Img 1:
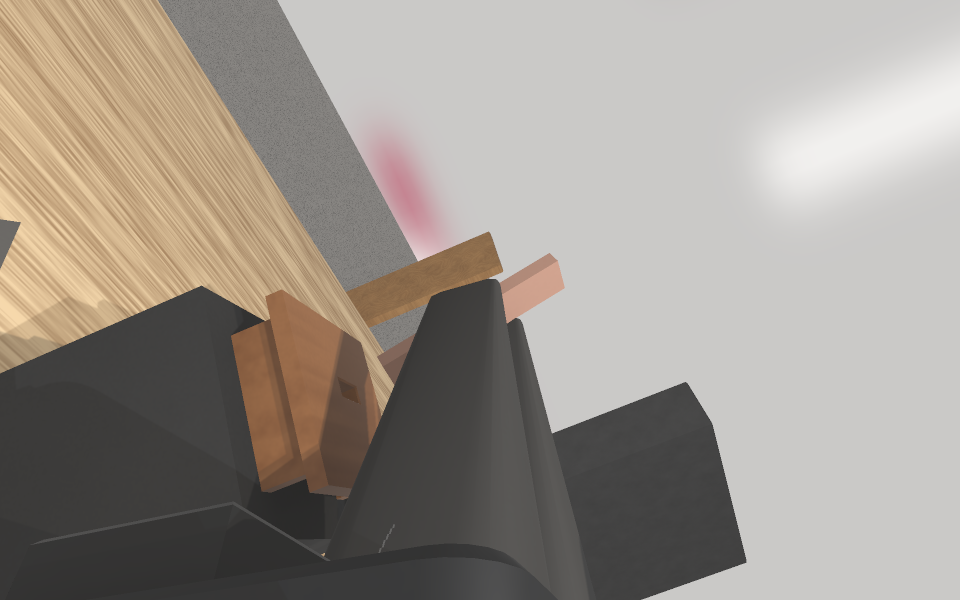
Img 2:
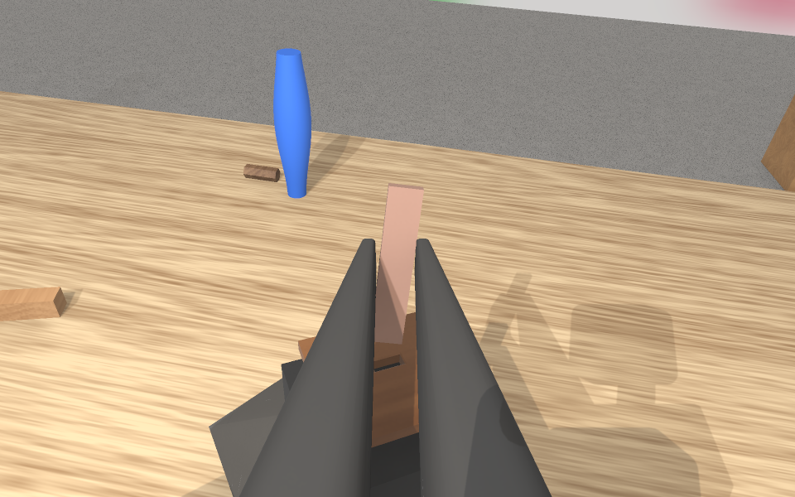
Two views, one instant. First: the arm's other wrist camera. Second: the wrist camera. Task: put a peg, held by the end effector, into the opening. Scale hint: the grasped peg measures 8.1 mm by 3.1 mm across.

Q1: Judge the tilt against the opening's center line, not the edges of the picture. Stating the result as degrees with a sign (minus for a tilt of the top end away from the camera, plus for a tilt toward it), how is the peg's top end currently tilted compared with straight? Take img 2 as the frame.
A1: -16°

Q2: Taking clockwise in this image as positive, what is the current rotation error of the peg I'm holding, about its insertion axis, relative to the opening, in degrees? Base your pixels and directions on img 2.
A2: +22°

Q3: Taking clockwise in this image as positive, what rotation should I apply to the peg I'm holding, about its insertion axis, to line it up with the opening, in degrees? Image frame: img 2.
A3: -22°

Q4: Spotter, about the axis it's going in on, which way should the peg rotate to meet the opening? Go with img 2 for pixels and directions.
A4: Counterclockwise

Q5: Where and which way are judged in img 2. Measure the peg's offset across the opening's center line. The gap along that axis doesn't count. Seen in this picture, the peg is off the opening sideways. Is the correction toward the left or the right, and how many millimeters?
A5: Toward the right, 0.9 mm

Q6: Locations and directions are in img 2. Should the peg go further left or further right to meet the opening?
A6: right

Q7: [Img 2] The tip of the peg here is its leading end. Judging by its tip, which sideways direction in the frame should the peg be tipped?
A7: Right

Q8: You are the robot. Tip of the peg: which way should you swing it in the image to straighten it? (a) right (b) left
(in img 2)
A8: a

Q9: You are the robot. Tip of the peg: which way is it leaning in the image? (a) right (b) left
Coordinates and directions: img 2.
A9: b
